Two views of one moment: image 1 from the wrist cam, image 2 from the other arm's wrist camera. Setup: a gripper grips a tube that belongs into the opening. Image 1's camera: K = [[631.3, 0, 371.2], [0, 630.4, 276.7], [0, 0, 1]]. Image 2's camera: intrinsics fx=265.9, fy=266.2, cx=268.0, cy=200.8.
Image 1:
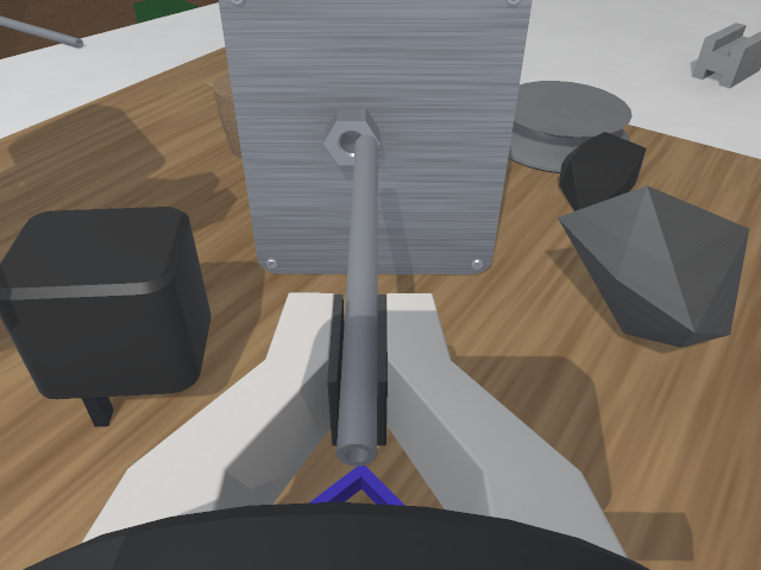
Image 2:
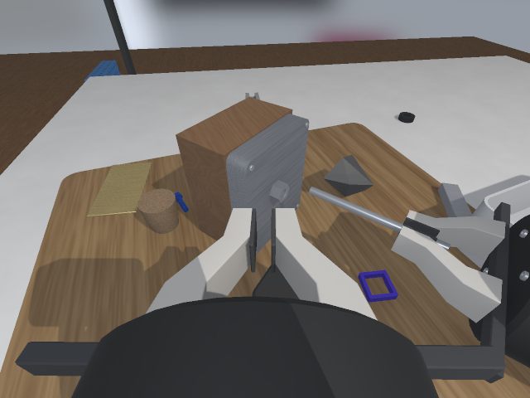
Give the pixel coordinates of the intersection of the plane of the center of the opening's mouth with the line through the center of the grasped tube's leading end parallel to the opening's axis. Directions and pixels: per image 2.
(288, 180)

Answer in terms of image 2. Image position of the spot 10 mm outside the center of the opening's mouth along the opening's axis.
(294, 198)

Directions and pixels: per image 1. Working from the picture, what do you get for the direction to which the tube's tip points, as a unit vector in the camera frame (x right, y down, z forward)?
[0.01, -0.64, 0.77]

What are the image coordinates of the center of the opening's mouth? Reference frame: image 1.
(351, 143)

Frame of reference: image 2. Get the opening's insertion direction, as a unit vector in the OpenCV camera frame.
[-0.82, -0.39, 0.42]

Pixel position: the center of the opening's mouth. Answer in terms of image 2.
(284, 193)

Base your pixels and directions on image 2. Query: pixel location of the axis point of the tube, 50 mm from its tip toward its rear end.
(372, 216)

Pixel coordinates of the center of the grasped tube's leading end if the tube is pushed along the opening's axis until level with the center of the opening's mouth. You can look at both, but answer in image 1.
(367, 111)

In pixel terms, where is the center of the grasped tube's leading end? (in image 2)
(310, 190)

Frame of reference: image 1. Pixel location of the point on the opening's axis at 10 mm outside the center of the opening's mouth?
(350, 159)

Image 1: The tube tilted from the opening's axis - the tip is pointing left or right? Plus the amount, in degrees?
0.0 deg

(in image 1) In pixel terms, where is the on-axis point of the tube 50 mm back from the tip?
(362, 258)

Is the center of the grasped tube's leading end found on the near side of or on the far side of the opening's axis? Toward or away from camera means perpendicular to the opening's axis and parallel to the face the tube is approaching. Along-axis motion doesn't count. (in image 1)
Near side

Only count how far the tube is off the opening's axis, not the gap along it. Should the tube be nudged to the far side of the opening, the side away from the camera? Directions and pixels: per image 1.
Yes

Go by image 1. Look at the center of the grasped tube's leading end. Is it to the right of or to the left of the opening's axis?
Right

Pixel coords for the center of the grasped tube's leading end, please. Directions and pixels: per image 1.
(366, 145)

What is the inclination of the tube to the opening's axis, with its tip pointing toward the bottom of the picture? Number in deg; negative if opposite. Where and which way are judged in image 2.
0.0
